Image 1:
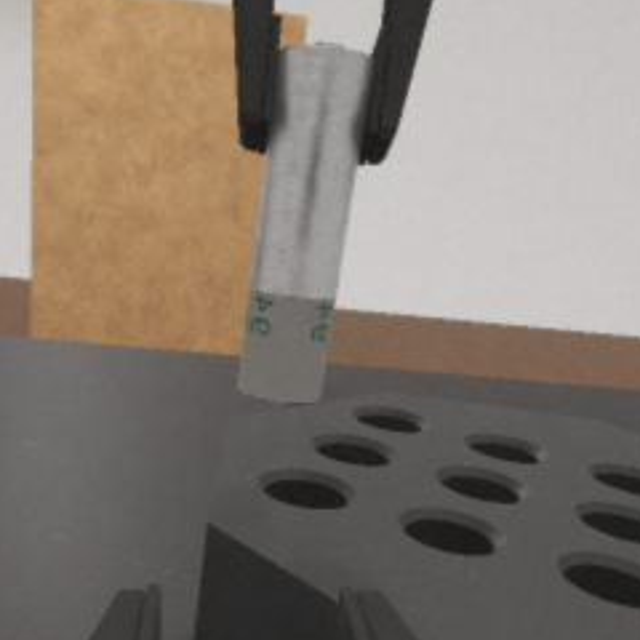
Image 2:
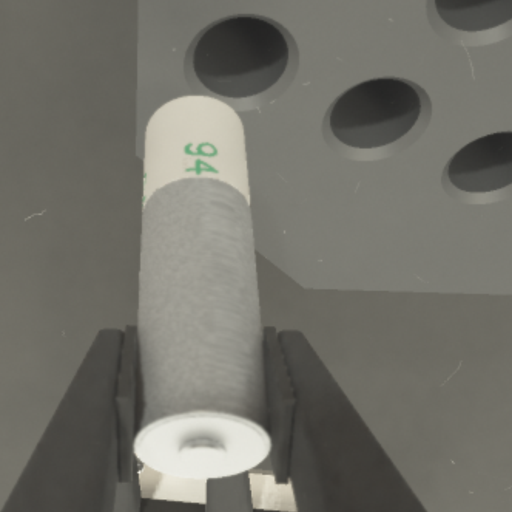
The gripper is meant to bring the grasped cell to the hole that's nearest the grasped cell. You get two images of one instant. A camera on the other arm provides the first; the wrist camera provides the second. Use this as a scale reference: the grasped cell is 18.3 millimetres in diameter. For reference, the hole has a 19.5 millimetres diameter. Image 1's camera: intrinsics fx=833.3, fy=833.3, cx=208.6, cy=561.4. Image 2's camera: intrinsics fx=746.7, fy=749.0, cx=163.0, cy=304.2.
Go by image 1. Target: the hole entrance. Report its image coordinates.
(307, 488)
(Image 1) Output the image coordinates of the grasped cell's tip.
(278, 394)
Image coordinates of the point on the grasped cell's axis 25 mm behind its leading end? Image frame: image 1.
(295, 275)
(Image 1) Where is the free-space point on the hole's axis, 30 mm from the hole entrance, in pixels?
(330, 360)
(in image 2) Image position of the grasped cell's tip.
(194, 135)
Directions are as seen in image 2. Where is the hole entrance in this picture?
(241, 65)
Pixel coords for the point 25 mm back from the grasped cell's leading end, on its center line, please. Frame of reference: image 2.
(196, 231)
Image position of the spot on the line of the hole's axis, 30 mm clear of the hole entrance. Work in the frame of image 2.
(250, 170)
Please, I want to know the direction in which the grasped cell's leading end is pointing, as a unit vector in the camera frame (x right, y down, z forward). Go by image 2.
[0.01, -0.78, 0.63]
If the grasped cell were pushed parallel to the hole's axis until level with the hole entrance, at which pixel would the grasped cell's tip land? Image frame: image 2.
(192, 64)
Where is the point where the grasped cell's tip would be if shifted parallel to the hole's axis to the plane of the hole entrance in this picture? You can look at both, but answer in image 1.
(265, 482)
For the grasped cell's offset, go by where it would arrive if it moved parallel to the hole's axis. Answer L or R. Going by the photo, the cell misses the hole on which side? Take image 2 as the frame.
L
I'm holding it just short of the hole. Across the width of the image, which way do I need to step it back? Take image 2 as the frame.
To the right.
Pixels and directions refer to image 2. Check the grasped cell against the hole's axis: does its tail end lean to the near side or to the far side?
Near side
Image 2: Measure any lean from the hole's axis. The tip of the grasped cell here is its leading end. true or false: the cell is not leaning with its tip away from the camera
false
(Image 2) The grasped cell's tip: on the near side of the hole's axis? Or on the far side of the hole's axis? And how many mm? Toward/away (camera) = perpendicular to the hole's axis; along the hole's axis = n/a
Near side, 1.3 mm
